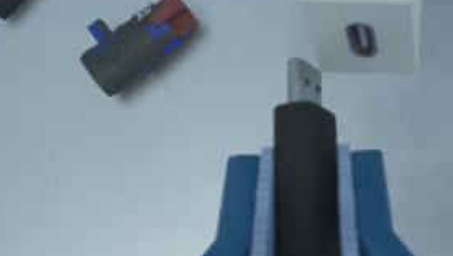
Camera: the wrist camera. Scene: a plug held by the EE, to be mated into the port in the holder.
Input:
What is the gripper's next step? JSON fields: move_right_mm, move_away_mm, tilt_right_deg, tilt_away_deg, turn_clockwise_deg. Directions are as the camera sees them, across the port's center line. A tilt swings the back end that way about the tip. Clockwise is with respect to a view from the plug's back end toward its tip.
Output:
{"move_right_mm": 7.8, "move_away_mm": -7.8, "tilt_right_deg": -9, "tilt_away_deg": -7, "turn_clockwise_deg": 17}

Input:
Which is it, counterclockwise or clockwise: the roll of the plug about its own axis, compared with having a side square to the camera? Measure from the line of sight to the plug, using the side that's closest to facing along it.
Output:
counterclockwise

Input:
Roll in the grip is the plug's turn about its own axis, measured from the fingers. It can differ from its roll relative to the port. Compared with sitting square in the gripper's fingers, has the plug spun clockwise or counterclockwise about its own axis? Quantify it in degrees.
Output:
25 degrees counterclockwise
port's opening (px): (362, 40)
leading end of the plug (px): (304, 65)
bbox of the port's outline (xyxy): [349, 25, 374, 55]
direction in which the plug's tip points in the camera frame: [-0.05, -0.91, 0.40]
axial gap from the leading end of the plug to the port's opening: 1.0 mm
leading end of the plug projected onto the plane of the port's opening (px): (305, 59)
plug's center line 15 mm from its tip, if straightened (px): (290, 162)
